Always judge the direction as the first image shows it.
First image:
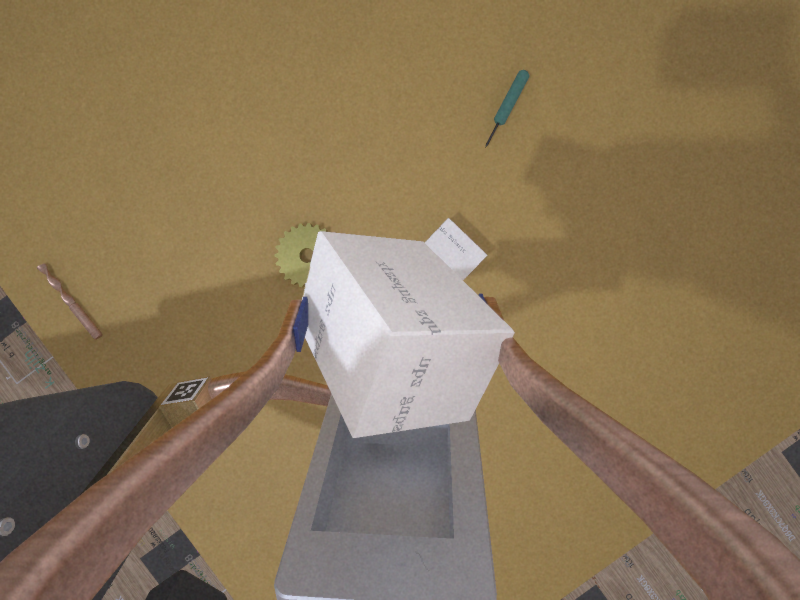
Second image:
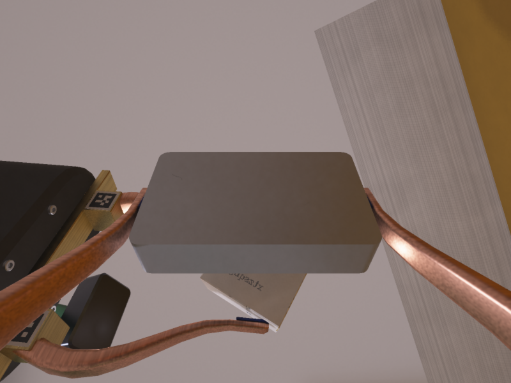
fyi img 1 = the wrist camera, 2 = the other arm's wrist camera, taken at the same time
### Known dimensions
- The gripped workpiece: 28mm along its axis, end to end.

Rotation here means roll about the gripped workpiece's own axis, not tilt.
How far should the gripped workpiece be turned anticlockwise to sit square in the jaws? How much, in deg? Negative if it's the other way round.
-25.6
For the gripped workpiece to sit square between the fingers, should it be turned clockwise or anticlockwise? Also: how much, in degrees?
clockwise, 25.6 degrees
